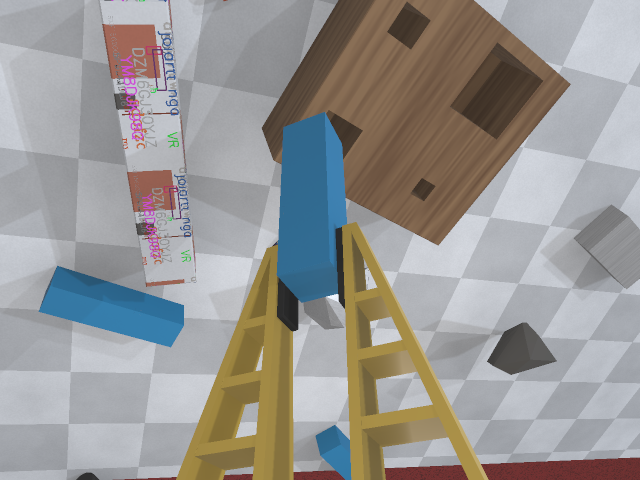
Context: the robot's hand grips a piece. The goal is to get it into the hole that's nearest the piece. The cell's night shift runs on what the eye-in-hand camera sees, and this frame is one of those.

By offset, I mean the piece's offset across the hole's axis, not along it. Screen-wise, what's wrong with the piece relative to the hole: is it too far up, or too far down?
It's too far up on the screen.
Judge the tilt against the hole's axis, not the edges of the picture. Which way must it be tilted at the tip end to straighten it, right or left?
left
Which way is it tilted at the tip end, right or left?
right
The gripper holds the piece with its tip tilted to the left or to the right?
The tip is tilted to the right.
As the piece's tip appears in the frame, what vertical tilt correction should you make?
Tip tilted down
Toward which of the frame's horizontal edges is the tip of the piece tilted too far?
Toward the top edge
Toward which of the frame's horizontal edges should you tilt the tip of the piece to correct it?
Toward the bottom edge
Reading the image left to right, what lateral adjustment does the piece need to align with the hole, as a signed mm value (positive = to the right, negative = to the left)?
+10.7 mm
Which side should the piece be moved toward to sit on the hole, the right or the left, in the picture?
right
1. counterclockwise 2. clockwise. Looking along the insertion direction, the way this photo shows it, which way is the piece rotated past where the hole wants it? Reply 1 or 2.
2
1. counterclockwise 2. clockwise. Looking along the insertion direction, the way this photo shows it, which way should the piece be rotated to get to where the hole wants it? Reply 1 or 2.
1
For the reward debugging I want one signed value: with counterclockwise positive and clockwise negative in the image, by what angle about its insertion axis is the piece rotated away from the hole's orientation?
-30°
